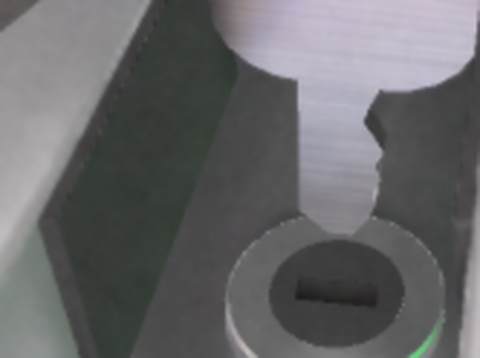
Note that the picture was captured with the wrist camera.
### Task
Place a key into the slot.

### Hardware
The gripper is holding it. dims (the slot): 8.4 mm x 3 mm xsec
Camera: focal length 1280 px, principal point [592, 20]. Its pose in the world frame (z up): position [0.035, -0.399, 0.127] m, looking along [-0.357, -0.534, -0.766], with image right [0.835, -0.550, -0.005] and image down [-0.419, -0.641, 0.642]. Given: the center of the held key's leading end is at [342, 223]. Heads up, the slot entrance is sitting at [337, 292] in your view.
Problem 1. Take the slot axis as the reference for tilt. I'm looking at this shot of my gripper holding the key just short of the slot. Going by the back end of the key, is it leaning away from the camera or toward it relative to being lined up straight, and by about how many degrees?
Toward the camera, 2.8°
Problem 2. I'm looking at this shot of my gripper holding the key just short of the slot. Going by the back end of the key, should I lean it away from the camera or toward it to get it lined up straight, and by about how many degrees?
Away from the camera, 2.8°
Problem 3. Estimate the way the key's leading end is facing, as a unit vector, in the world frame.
[-0.67, -0.74, -0.05]
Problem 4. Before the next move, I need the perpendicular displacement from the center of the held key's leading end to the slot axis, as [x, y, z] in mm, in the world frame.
[-0.1, 0.1, -0.7]
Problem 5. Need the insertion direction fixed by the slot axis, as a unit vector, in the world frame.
[-0.68, -0.74, 0.00]
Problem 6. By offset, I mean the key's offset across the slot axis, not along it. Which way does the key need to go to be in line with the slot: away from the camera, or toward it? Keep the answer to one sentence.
It needs to go away from the camera.
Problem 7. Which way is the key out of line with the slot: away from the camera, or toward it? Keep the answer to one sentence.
It is out of line toward the camera.
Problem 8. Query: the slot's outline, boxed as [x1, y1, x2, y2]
[294, 276, 379, 308]
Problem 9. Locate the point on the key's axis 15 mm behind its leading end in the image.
[345, 120]
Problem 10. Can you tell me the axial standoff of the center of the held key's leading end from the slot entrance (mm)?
12
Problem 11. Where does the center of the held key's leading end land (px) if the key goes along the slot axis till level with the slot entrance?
[338, 297]
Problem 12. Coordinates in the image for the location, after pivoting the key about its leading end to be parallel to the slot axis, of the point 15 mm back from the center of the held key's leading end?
[347, 114]
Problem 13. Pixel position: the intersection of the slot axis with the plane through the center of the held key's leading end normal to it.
[341, 217]
